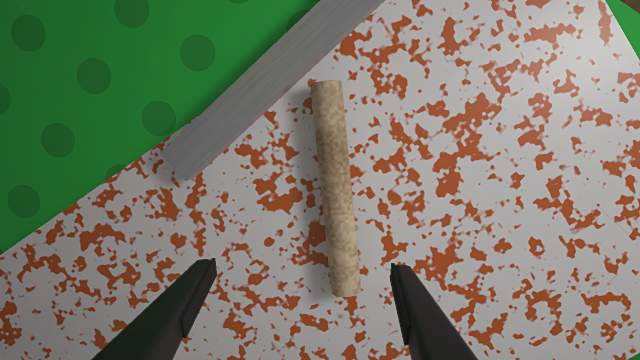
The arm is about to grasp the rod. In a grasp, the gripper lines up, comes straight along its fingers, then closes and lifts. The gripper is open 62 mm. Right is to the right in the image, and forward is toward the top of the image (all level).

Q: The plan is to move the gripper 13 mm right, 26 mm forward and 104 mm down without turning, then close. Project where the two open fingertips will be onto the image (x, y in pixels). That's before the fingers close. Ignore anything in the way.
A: [287, 168] and [387, 170]

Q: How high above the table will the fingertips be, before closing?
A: 20 mm

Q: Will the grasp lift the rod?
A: No.

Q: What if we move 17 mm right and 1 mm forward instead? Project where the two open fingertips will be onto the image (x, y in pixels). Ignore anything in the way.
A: [262, 264] and [438, 269]

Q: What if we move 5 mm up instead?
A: [212, 270] and [392, 275]
